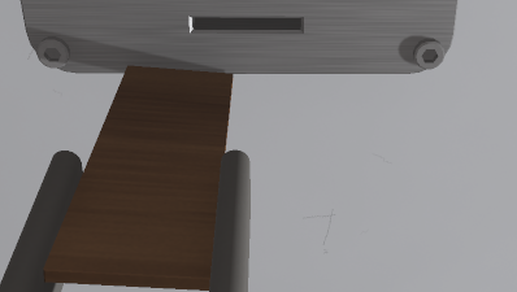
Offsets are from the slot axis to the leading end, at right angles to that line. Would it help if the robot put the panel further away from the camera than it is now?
No
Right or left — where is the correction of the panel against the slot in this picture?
Right
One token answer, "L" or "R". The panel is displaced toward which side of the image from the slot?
L
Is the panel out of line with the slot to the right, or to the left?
left
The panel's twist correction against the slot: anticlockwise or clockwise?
The twist correction is anticlockwise.
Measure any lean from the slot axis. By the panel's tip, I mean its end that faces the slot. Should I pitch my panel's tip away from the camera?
No.
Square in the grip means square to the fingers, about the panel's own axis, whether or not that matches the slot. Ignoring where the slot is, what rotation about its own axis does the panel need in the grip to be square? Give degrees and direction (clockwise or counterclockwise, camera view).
5° counterclockwise
